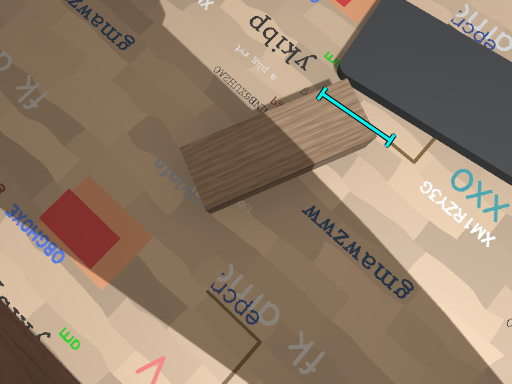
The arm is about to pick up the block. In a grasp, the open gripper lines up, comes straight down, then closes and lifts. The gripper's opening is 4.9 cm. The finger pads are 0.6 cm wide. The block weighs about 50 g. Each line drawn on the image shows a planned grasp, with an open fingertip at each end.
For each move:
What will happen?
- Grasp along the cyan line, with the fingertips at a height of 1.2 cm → A finger hits the block on the way in.
